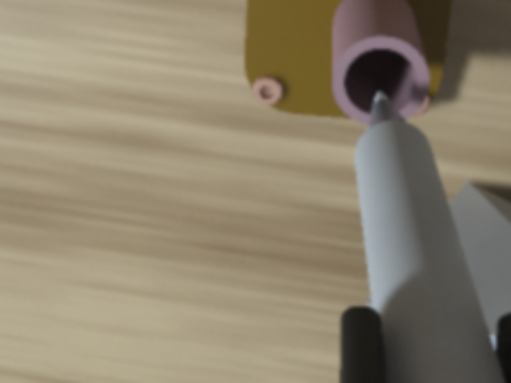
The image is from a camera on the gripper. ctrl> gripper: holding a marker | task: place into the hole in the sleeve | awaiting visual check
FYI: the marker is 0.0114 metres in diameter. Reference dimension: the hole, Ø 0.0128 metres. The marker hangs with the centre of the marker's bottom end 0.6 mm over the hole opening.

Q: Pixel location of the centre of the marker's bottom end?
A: [379, 94]

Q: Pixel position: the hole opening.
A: [380, 82]

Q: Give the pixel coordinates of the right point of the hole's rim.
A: [417, 78]

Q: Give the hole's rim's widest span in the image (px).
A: 73

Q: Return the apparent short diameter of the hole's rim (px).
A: 68

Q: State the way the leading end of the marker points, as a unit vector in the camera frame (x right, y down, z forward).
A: [0.07, -0.33, 0.94]

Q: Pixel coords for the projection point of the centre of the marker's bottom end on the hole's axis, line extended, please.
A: [380, 83]

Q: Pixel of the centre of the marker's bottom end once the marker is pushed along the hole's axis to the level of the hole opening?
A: [379, 93]

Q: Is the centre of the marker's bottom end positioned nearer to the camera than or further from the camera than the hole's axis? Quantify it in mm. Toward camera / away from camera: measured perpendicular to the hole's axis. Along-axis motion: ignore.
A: 2.0 mm further

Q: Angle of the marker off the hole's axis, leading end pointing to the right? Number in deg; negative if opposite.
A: -2.0

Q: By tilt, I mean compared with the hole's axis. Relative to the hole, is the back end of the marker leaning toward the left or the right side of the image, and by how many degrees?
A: Toward the right side, 2.0 degrees

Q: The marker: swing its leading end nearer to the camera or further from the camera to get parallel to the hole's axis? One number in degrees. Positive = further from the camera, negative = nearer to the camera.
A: -0.7
